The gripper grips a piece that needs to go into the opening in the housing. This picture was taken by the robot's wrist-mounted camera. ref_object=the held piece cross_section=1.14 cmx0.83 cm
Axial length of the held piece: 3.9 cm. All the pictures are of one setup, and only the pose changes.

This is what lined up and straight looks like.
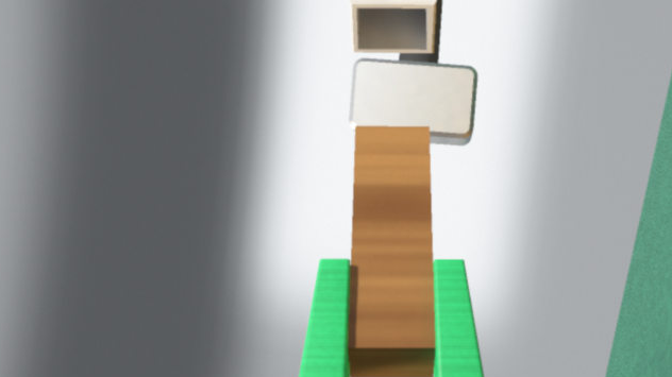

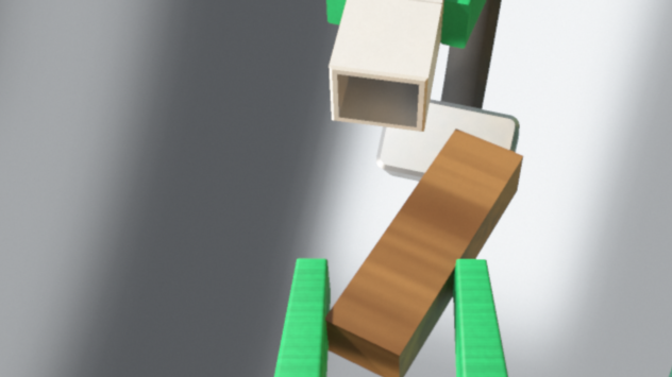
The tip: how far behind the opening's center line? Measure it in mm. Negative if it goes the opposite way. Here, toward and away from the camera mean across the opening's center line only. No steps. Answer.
+6.4
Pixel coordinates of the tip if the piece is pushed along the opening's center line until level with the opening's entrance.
(488, 149)
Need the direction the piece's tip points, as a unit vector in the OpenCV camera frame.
[0.47, -0.73, 0.50]
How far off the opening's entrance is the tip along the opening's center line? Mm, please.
2.1 mm

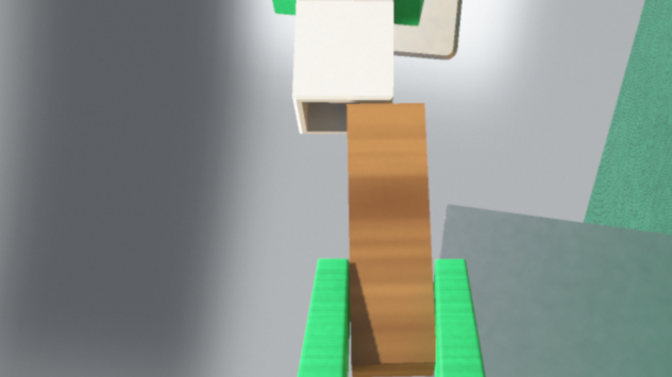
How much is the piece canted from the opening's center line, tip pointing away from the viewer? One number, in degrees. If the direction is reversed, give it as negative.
0
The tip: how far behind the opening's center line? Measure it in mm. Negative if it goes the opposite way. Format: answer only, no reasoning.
-0.9
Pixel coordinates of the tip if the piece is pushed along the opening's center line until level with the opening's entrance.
(385, 115)
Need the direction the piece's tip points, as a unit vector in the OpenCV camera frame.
[-0.04, -0.95, 0.32]
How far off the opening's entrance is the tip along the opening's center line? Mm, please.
0.3 mm

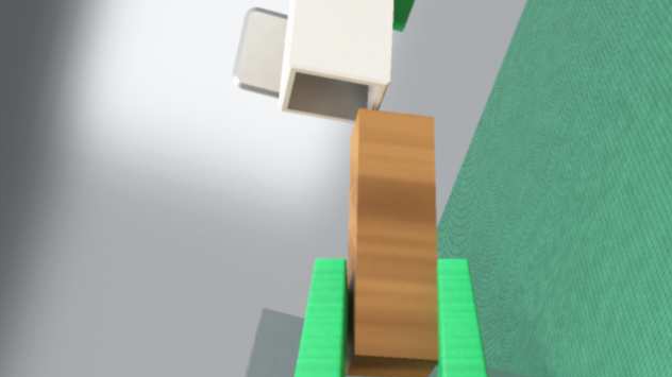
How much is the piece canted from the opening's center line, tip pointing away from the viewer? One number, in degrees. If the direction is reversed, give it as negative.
-1
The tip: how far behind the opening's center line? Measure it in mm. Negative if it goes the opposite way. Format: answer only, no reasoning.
+6.0
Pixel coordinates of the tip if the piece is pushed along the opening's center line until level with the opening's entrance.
(391, 126)
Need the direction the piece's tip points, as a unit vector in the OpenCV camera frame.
[-0.01, -0.90, 0.43]
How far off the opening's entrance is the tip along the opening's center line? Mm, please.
0.4 mm

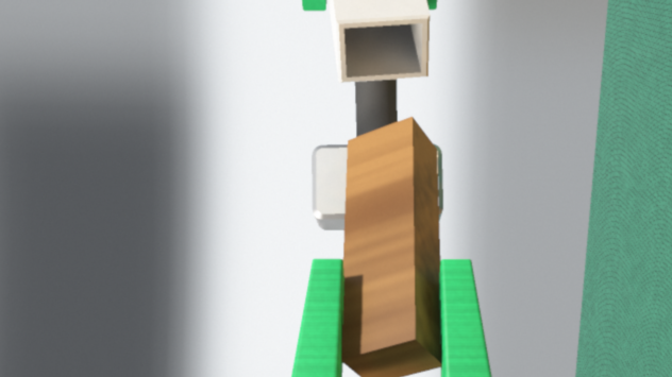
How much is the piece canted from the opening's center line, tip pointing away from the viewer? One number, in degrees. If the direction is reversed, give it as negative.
-7
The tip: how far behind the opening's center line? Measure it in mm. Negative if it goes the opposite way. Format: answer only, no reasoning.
+9.0
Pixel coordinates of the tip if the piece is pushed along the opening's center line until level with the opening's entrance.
(384, 98)
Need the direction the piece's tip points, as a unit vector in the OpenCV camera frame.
[-0.01, -0.83, 0.56]
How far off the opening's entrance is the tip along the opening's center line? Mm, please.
12.0 mm

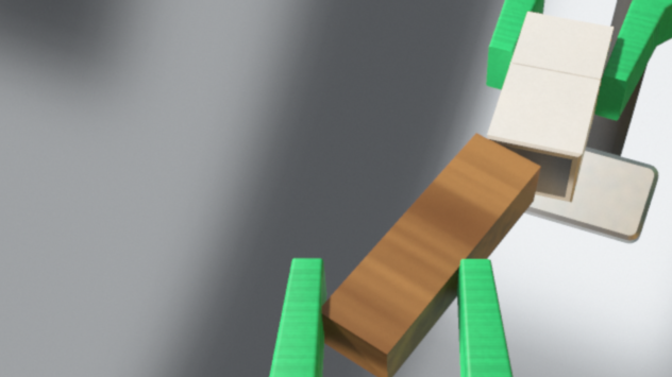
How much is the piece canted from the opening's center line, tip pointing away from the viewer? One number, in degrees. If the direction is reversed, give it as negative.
-2
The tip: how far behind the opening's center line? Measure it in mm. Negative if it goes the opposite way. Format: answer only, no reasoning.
-1.6
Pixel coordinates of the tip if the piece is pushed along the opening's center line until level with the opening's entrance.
(508, 157)
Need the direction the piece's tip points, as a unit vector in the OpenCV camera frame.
[0.57, -0.68, 0.45]
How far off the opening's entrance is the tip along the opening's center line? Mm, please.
2.0 mm

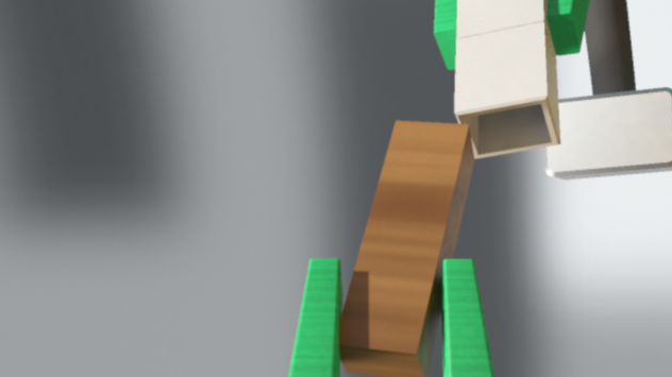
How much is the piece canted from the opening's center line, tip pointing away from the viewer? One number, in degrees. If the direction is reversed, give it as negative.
-2
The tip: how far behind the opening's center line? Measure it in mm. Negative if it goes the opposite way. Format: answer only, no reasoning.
-1.9
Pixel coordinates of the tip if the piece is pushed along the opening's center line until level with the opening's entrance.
(436, 121)
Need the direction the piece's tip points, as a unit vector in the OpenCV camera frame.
[0.21, -0.84, 0.49]
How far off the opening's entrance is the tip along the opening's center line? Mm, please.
3.8 mm

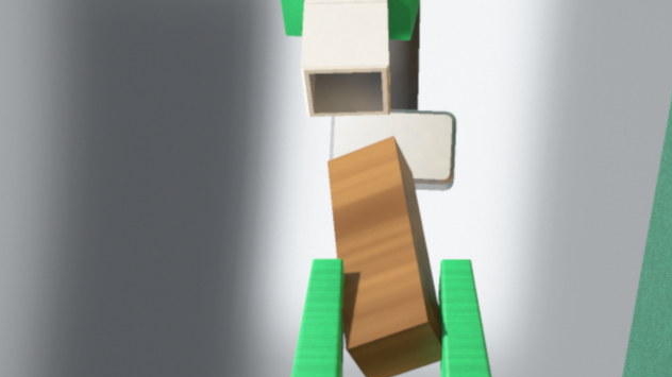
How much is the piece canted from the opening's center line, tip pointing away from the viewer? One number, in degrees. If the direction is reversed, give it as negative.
+8
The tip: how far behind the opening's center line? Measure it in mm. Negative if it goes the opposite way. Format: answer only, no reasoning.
-0.2
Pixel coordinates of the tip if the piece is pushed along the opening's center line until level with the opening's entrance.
(369, 92)
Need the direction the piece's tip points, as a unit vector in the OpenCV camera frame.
[-0.12, -0.71, 0.69]
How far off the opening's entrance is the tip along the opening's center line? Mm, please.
17.2 mm
